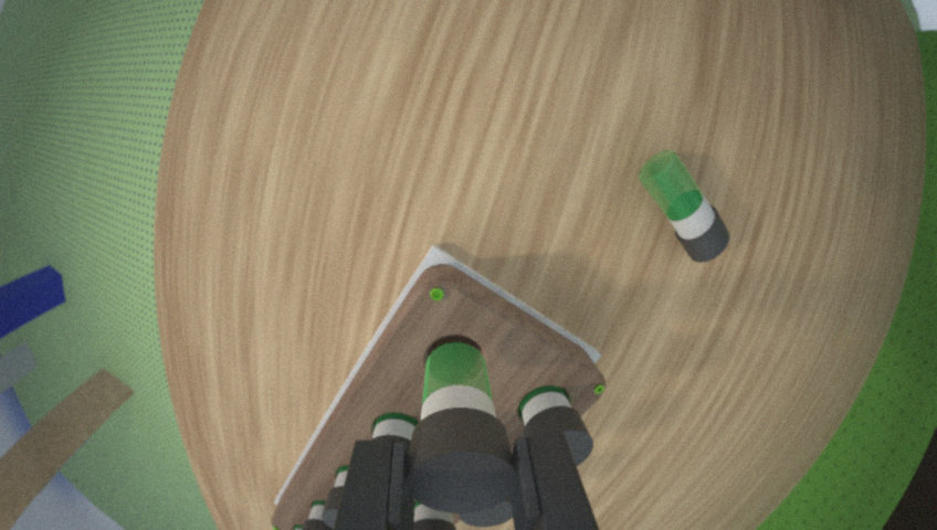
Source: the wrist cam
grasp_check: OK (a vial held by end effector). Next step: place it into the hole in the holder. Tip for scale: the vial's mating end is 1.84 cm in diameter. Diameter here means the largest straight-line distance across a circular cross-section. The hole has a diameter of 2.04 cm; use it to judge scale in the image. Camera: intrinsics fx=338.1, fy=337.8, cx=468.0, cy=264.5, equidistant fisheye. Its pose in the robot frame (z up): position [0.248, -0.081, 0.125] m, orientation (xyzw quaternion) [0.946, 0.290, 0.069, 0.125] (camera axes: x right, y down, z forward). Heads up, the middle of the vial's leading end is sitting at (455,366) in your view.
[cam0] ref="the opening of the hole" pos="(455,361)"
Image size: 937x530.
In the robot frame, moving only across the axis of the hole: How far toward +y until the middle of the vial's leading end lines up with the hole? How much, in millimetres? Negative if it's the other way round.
-4.3
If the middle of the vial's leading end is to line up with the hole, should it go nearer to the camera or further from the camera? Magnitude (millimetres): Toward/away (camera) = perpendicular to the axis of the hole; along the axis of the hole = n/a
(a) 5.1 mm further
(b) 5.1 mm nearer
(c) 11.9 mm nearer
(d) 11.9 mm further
a
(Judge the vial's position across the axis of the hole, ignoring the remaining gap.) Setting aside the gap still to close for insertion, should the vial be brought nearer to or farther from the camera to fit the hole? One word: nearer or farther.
farther
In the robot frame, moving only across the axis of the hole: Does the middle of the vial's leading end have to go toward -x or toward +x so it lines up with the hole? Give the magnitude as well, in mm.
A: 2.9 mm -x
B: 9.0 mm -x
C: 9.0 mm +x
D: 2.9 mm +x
D
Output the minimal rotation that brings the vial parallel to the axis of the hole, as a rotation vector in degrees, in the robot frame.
[0, 0, 0]
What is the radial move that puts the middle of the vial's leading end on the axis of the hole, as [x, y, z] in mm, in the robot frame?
[2.9, -4.3, 0.0]
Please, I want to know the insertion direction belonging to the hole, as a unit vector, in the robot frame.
[0.00, 0.00, -1.00]
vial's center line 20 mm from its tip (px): (457,408)
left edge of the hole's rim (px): (425,362)
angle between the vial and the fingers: 14°
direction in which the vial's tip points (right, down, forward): [-0.06, -0.28, 0.96]
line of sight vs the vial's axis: 33°
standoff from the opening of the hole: 11.0 mm
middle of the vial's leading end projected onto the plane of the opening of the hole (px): (455,349)
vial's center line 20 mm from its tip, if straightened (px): (457,408)
